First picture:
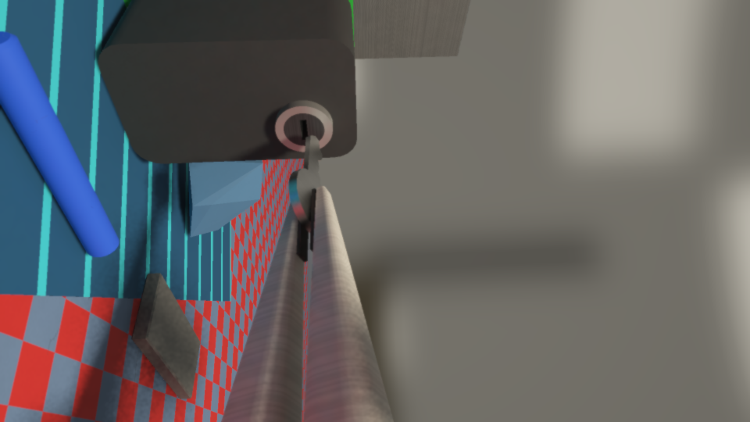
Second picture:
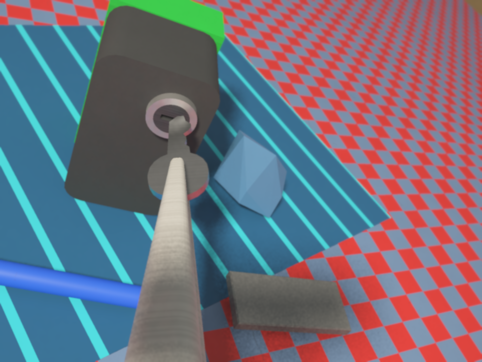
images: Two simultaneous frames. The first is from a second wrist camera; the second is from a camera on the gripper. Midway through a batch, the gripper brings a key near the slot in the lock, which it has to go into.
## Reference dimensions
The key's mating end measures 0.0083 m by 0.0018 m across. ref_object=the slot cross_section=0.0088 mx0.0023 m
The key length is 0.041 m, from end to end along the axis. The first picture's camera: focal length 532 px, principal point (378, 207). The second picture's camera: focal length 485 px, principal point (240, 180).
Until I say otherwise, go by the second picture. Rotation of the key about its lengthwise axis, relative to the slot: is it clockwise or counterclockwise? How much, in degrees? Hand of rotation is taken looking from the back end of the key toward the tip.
Counterclockwise, 26 degrees

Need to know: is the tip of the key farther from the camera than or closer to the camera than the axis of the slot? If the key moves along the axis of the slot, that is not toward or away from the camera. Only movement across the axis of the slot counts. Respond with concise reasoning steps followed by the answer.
The second picture: tip at (180, 117), slot at (171, 119)
The first picture: tip at (314, 139), slot at (304, 129)
Let g be the gap along the axis, d the offset away from the second picture's camera, and s the offset to the right in the second picture
s ≈ 3.5 mm
In the second picture it looks -0.8 mm out along the axis: 0.62 g + 0.78 d - 0.01 s = -0.8
In the first picture it looks 3.9 mm across the axis (right is positive): -0.92 d + 0.4 s = 3.9
Solving: g = 2.2 mm, d = -2.7 mm
=> Closer
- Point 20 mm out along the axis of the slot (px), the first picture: (302, 167)
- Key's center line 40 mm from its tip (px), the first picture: (308, 223)
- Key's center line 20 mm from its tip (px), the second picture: (179, 154)
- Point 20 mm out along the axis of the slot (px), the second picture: (169, 154)
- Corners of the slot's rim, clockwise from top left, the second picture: (161, 114), (183, 120), (181, 124), (159, 118)
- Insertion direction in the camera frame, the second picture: [-0.06, -0.72, 0.70]
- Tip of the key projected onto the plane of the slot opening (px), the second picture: (180, 114)
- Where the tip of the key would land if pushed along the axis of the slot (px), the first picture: (315, 135)

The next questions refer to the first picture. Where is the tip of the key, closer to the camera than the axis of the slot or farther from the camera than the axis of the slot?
Farther

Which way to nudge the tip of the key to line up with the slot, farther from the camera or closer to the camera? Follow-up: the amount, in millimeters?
Closer, 2.2 mm
